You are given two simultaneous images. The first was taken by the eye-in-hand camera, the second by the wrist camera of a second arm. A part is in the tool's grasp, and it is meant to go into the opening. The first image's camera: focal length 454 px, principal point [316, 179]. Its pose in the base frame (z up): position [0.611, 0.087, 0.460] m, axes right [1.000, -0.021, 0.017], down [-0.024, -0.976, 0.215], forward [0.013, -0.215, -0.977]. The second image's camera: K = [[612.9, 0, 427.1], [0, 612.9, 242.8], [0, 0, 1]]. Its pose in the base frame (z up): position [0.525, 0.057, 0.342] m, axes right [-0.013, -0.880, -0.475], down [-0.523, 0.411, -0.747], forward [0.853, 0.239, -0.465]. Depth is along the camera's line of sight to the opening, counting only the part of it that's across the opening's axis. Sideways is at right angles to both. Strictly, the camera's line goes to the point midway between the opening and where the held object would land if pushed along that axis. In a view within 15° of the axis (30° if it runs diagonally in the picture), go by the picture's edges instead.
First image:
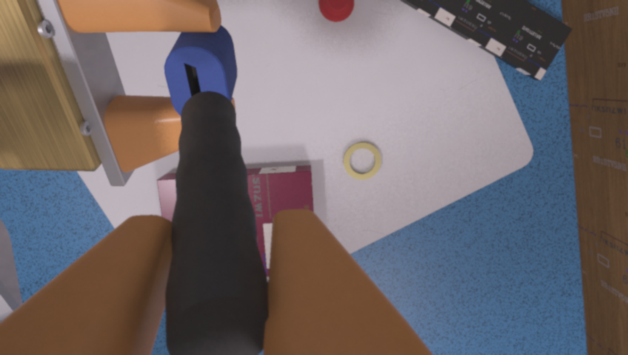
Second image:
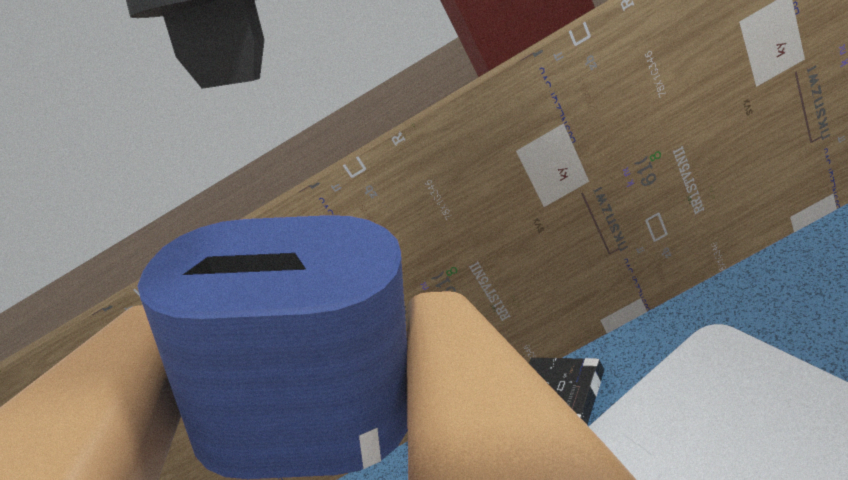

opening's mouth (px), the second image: [247, 263]
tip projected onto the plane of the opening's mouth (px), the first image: [217, 80]
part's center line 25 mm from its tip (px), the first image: [210, 148]
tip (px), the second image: [233, 83]
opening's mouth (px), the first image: [193, 81]
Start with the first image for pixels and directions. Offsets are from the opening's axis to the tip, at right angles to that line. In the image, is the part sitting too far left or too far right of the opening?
Right
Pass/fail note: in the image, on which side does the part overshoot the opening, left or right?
Right
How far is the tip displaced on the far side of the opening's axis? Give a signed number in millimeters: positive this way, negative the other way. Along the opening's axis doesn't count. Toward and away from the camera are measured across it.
-3.2
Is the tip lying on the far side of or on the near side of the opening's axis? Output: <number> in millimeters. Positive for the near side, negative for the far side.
3.2
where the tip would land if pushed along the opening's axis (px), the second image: [262, 228]
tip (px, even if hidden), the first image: [208, 107]
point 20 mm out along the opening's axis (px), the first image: [179, 116]
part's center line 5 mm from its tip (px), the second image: [218, 29]
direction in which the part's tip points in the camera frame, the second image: [0.18, 0.92, 0.34]
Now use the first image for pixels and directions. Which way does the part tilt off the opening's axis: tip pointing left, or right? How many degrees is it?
7° left
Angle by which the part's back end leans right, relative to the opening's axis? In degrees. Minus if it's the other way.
7
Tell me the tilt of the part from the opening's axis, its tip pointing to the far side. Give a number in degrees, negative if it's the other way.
12
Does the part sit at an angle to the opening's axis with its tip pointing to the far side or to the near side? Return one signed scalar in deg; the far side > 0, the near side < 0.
12
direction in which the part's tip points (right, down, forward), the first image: [-0.22, -0.49, 0.84]
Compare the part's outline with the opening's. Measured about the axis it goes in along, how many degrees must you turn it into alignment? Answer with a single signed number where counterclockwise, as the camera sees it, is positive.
+32 degrees
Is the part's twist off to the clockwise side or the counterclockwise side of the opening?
clockwise
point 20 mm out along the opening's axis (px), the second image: [202, 61]
